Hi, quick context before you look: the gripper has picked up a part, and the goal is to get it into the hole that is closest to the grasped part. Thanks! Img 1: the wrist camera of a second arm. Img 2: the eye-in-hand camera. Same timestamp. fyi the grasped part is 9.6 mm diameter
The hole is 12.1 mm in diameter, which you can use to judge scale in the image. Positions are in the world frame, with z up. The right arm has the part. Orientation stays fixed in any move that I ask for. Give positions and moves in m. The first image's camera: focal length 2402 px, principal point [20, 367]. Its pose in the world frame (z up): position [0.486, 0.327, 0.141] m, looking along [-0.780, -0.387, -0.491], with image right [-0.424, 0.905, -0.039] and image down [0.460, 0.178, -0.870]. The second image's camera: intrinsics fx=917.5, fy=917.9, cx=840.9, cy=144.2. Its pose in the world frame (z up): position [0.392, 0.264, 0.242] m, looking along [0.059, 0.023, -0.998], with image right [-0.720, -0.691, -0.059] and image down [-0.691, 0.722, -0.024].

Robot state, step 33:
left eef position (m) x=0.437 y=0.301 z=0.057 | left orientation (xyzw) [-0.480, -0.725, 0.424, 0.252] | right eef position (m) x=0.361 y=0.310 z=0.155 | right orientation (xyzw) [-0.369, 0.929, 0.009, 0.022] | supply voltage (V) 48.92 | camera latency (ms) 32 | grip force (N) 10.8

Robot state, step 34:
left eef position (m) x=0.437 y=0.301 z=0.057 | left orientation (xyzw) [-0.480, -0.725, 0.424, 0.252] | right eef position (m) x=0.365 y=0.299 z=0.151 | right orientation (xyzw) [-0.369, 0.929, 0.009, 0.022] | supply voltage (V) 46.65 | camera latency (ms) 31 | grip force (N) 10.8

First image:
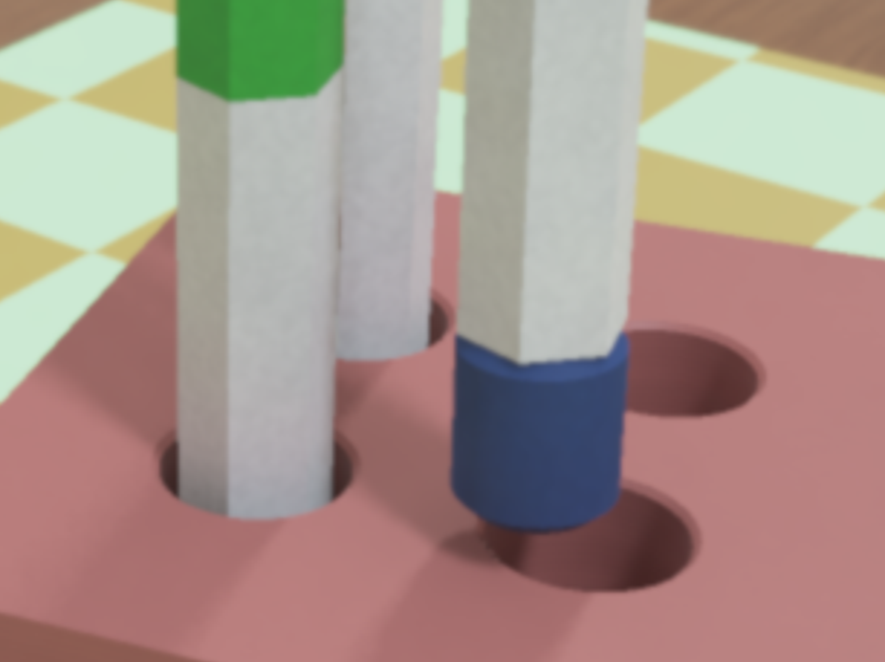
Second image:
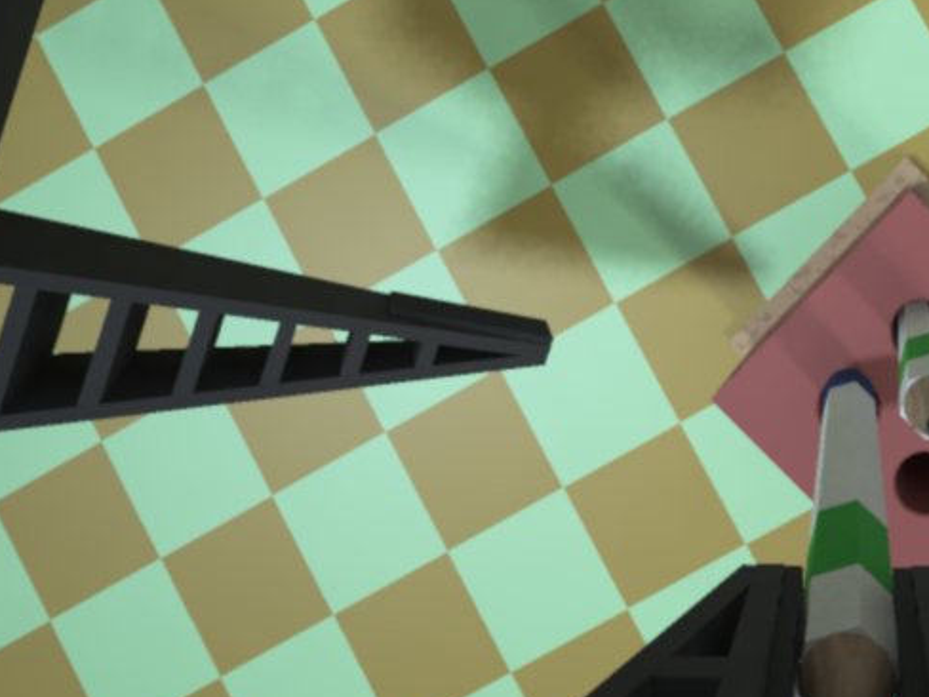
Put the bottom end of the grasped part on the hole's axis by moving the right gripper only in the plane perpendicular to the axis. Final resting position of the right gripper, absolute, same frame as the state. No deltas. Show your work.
Now at x=0.365 y=0.299 z=0.151
Move by x=-0.002 y=0.003 z=0.000
x: 0.365 - 0.002 = 0.363
y: 0.299 + 0.003 = 0.302
z: 0.151 + 0.000 = 0.151
Final answer: x=0.363 y=0.302 z=0.151
